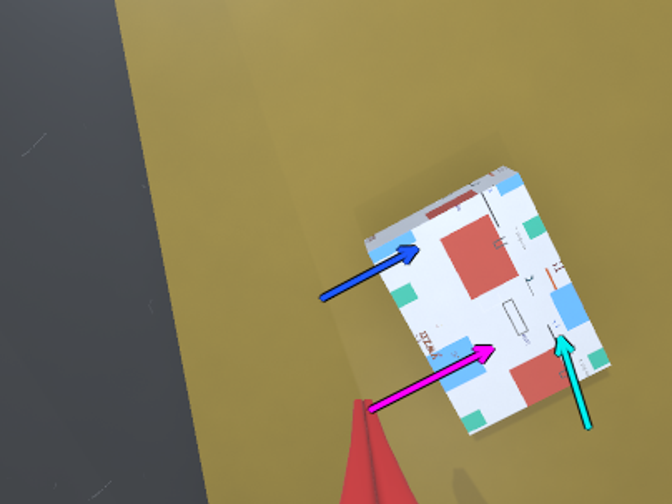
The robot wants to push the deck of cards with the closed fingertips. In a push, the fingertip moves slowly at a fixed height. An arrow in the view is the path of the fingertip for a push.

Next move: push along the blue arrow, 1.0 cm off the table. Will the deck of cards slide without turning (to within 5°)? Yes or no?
No
